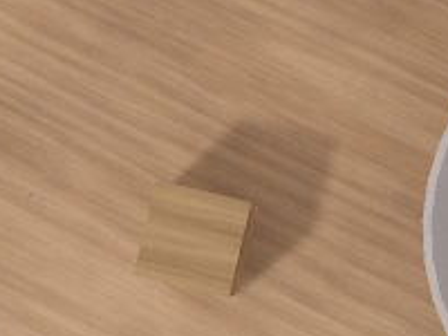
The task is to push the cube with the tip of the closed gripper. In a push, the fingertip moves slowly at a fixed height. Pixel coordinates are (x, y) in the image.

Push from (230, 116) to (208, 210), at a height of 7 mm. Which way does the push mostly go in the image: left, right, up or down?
down

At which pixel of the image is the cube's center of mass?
(197, 239)

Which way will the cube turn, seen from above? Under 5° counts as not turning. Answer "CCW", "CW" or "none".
none
